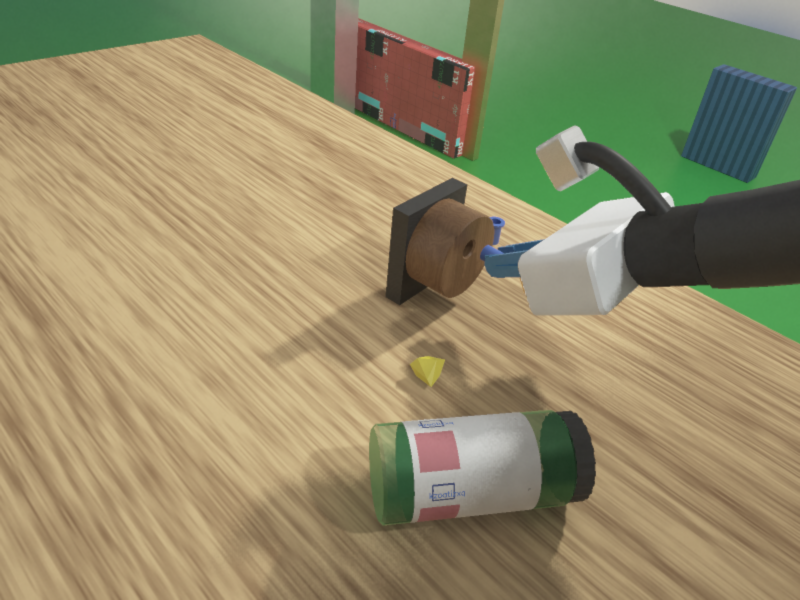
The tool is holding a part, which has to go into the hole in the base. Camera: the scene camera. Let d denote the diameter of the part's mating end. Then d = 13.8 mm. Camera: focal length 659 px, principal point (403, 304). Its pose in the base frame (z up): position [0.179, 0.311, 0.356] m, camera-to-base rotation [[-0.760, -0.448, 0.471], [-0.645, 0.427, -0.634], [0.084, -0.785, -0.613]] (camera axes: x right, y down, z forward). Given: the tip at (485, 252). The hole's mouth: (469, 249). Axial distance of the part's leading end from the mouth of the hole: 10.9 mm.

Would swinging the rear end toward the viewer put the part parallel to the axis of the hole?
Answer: No

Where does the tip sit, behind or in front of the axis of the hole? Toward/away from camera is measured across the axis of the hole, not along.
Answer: Behind

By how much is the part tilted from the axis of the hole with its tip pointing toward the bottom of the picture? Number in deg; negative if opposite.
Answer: -1.9

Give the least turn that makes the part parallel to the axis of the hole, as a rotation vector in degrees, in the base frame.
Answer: [0, -2, 6]

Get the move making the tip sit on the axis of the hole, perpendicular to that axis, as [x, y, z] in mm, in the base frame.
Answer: [0.0, 8.6, 2.0]
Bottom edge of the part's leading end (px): (481, 259)
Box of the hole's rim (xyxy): [463, 240, 474, 257]
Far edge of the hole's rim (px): (472, 250)
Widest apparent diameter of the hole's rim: 18 px
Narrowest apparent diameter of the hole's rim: 8 px
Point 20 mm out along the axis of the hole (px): (488, 259)
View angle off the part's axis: 60.3°
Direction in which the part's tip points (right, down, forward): [-0.69, -0.46, 0.55]
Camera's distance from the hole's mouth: 55.4 cm
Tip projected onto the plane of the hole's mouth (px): (474, 247)
